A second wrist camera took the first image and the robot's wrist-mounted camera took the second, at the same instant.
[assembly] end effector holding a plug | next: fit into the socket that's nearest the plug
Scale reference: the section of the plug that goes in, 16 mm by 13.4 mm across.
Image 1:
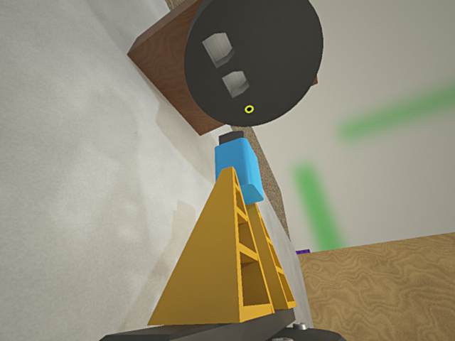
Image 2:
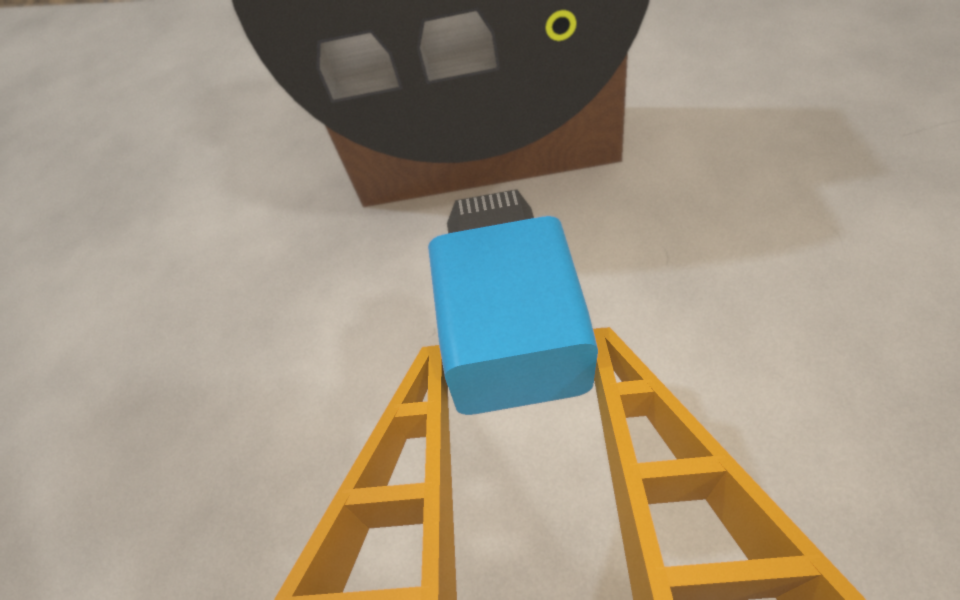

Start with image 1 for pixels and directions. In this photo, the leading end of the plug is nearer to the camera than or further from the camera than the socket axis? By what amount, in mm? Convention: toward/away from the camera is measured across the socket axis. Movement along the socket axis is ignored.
5 mm further

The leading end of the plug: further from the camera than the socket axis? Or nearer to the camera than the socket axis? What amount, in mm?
5 mm further

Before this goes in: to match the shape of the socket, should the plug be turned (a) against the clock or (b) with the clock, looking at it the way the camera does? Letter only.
a

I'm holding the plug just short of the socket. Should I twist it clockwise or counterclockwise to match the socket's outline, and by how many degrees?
Counterclockwise, 3.2 degrees.

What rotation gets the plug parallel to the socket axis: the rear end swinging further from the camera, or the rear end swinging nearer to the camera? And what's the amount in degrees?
4.0° nearer

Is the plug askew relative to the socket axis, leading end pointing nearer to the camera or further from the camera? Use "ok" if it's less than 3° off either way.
Nearer
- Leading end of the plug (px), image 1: (235, 140)
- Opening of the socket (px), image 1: (236, 83)
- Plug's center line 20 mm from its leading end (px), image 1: (238, 170)
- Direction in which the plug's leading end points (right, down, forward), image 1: [-0.06, -0.85, 0.52]
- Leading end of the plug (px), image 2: (489, 219)
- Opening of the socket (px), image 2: (456, 46)
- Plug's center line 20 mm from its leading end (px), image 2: (507, 305)
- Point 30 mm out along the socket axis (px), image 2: (463, 125)
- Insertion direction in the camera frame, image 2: [-0.07, -0.80, 0.59]
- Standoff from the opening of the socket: 51 mm
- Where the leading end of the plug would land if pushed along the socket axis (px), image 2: (472, 70)
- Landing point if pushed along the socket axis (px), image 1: (229, 90)
